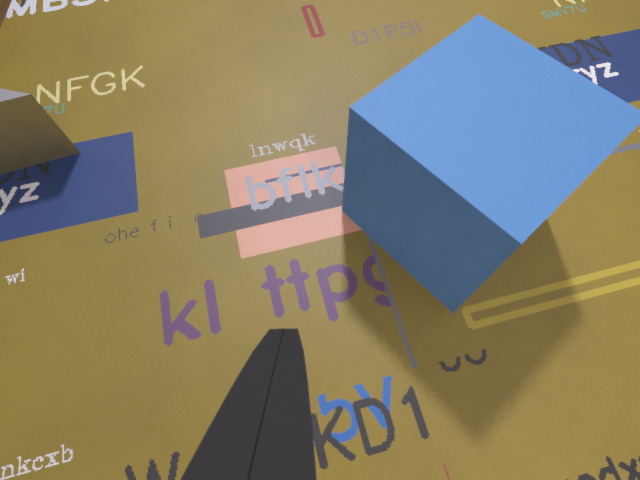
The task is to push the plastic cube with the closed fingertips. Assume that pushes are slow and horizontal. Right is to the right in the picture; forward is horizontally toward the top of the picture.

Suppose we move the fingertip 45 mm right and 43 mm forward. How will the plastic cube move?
It slides along with almost no turn.
